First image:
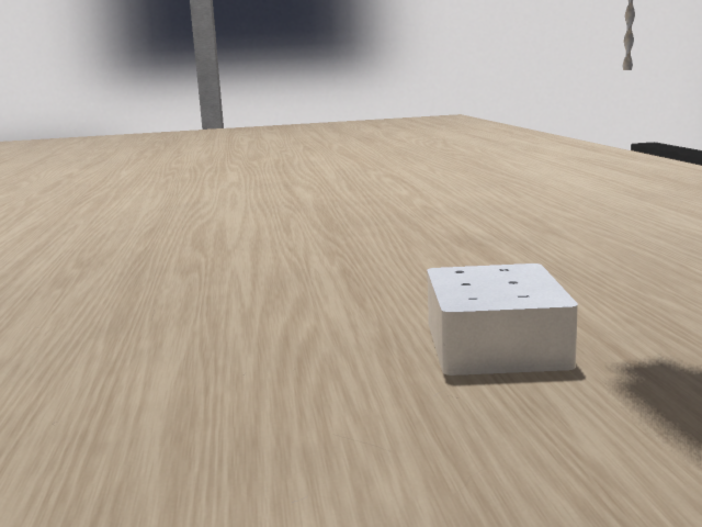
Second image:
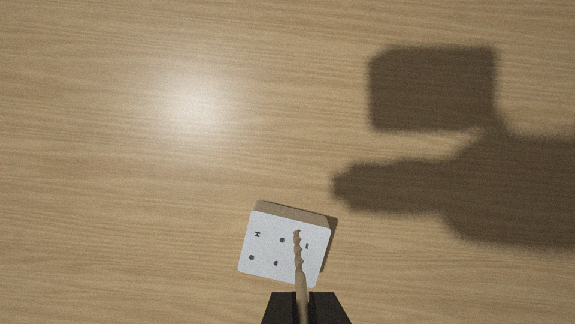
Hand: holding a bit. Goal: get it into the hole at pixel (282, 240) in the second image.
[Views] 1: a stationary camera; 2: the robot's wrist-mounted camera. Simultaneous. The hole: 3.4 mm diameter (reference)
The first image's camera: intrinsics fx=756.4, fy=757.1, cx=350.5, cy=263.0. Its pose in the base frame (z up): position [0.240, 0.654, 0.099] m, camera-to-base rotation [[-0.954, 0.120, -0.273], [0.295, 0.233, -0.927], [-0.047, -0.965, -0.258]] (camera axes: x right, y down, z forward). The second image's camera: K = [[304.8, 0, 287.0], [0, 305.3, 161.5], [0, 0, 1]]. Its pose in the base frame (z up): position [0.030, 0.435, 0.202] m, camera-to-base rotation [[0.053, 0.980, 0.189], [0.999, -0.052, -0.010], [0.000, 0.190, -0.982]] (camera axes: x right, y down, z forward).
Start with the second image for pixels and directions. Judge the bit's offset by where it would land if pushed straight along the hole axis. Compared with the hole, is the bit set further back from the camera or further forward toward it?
Further forward
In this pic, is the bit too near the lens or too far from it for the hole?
Too near
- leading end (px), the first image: [627, 70]
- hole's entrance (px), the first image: [513, 282]
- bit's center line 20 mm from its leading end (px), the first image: [630, 5]
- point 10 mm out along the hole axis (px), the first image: [513, 254]
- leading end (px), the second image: [296, 231]
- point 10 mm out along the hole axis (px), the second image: [282, 247]
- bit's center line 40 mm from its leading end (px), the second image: [301, 295]
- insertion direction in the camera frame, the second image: [0.00, -0.19, 0.98]
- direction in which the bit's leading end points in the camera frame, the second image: [0.00, -0.19, 0.98]
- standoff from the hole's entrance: 7.0 cm
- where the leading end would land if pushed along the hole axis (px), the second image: [293, 184]
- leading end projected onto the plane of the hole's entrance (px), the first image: [618, 275]
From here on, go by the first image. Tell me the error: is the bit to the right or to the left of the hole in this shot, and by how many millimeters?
To the right, 35 millimeters
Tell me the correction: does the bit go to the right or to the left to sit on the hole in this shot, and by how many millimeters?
To the left, 35 millimeters
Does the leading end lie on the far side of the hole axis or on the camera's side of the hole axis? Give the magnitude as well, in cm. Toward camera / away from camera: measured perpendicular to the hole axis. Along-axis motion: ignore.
far side, 1.2 cm
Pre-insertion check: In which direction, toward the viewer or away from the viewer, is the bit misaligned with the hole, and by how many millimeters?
Away from the viewer, 12 mm
